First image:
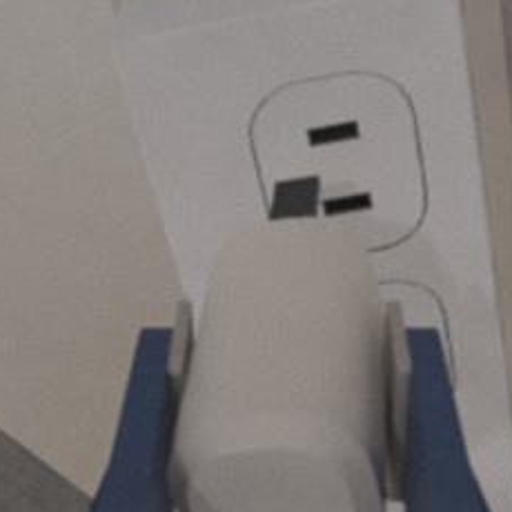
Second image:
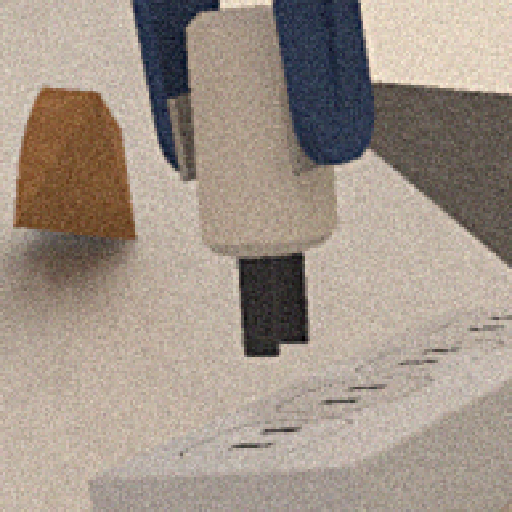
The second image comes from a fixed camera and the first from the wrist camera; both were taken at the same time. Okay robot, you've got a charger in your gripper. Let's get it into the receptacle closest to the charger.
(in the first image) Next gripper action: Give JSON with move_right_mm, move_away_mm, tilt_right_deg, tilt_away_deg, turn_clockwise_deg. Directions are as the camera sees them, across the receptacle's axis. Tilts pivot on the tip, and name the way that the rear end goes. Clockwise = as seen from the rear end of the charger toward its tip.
{"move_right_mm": 5.5, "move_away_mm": 0.9, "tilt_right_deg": 5, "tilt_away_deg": -1, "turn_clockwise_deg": 1}
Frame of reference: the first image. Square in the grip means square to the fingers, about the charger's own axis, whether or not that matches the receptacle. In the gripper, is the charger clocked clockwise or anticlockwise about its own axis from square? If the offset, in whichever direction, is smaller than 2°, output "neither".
Anticlockwise
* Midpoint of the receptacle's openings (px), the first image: (340, 169)
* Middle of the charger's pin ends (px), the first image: (307, 219)
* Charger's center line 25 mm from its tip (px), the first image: (296, 322)
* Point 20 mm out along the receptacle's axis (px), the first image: (347, 236)
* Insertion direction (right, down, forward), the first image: [-0.01, -0.54, 0.84]
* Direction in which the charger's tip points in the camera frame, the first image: [0.07, -0.56, 0.83]
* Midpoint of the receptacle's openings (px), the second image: (266, 438)
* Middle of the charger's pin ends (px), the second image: (277, 350)
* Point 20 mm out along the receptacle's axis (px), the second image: (251, 327)
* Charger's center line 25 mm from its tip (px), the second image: (268, 208)
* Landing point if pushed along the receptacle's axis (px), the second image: (289, 438)
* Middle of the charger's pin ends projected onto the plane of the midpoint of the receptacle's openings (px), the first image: (305, 167)
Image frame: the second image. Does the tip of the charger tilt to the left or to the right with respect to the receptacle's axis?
Left
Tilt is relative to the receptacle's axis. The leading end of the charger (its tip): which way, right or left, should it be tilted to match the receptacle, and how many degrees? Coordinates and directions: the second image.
Right, 4.3°
